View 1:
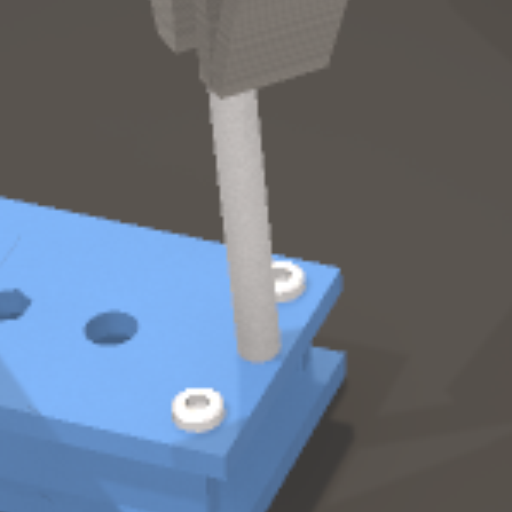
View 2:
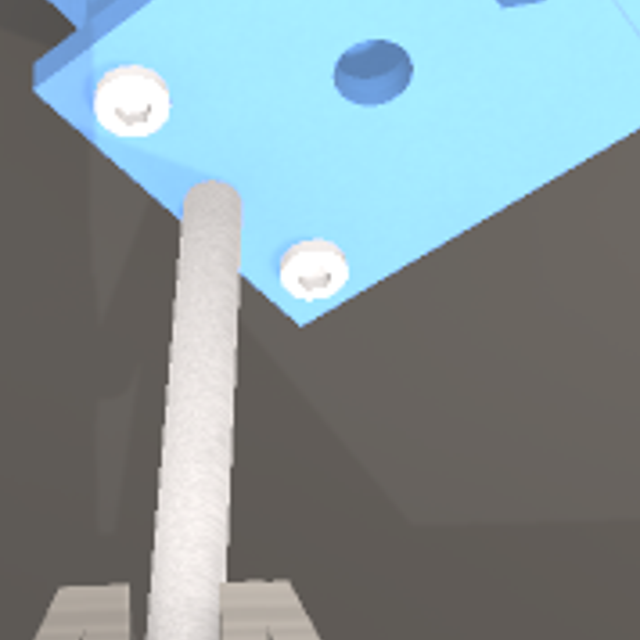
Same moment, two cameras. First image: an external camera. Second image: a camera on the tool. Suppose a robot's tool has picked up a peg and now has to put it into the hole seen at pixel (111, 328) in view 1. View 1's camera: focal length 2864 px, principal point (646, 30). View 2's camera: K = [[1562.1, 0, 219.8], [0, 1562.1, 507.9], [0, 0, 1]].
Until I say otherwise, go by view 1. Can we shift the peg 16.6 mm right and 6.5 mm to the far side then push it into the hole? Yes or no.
No. That move goes the wrong way. Swing the peg's back end 5.2° to the far side, pivoting on its leading end. Shift the peg 16.6 mm left and 6.5 mm to the far side. Then slide it straight in.

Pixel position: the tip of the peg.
(259, 346)

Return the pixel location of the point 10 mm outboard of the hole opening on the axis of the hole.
(104, 261)

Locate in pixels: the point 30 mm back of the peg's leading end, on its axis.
(238, 152)

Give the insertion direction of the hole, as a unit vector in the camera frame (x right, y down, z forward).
[-0.02, 0.83, 0.56]

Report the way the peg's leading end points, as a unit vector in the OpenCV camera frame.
[-0.01, 0.77, 0.63]

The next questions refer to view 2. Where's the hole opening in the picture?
(373, 73)

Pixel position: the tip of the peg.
(213, 204)

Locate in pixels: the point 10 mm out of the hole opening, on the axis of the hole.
(385, 156)

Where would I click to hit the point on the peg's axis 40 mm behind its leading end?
(189, 572)

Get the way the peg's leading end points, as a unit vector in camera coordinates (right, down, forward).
[0.04, -0.75, 0.66]

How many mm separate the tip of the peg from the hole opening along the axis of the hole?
0.4 mm

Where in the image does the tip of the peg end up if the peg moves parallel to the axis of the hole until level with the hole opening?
(213, 201)

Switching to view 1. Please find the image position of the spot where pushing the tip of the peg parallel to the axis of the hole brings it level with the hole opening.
(259, 349)

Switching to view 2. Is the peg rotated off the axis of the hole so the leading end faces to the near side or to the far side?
Far side

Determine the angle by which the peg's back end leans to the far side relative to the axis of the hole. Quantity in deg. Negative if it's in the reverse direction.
-4.0

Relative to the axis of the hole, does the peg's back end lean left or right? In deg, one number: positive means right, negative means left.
-3.6

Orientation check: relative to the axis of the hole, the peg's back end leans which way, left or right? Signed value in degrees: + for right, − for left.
-3.6
